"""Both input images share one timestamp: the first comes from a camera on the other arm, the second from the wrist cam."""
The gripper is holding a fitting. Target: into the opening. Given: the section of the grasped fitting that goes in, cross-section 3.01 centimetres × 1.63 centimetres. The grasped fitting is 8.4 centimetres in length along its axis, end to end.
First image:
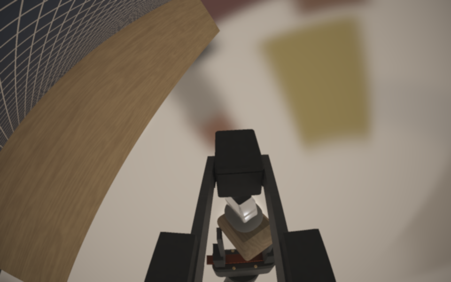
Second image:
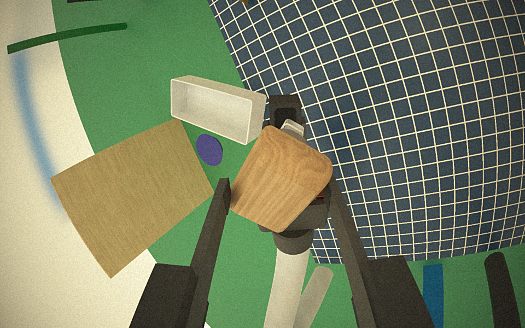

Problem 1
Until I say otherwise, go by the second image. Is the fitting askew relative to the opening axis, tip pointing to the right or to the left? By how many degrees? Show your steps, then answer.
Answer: Tip at [287, 134]
50 mm back along its center line: [279, 168]
If it were straight, that would be at [292, 169]
The difference has a component of 12.7 px to the left
At about 1.5 px/mm, that's 12.7 / 1.5 = 8.5 mm
Its rear end leans asin(8.5 / 50) = 10° that way, so its tip points to the right
Answer: Right, 10°
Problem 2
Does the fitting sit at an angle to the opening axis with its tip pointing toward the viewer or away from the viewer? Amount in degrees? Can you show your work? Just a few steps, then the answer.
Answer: Tip at [287, 134]
50 mm back along its center line: [279, 168]
If it were straight, that would be at [292, 169]
The difference has a component of 2.1 px toward the viewer
At about 1.21 px/mm, that's 2.1 / 1.21 = 1.7 mm
Its rear end leans asin(1.7 / 50) = 2° that way, so its tip points away from the viewer
Answer: Away, 2°
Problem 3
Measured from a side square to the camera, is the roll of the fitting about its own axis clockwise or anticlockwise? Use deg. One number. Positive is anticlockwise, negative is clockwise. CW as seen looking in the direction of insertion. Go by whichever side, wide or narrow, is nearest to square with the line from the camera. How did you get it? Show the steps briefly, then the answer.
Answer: Across its tip, its midline runs from [280, 130] to [294, 137]
Square to the camera, that would run from [279, 132] to [295, 135]
So it's rolled about 18° clockwise
Answer: -18
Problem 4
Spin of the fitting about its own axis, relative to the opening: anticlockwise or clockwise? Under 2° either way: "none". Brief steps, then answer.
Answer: Across its tip, its midline runs from [280, 130] to [294, 137]
Matched to the opening, that would run from [279, 133] to [295, 134]
So it's rolled about 30° clockwise
Answer: Clockwise
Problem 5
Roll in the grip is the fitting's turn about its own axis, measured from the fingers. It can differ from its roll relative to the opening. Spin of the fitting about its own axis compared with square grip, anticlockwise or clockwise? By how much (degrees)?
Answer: Clockwise, 30°
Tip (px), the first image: [237, 192]
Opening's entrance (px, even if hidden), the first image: [237, 174]
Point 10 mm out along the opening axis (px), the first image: [237, 184]
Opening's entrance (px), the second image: [285, 125]
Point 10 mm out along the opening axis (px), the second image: [286, 130]
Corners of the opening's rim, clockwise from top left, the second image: [274, 108], [296, 108], [296, 140], [275, 141]
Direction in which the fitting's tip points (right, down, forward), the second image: [0.20, -0.56, 0.80]
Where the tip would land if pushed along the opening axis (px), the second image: [285, 122]
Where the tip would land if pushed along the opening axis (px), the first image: [236, 172]
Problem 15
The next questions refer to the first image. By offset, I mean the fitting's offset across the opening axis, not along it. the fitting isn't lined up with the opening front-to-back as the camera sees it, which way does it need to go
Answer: forward, toward the camera
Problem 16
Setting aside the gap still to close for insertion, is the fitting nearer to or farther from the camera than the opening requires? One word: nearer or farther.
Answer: farther
